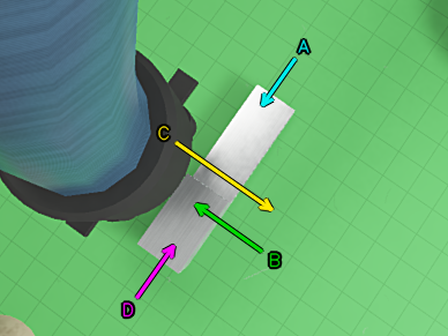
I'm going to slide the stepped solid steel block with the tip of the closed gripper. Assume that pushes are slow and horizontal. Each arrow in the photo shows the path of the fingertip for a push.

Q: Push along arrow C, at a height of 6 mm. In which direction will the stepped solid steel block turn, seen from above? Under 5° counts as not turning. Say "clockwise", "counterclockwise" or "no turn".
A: clockwise
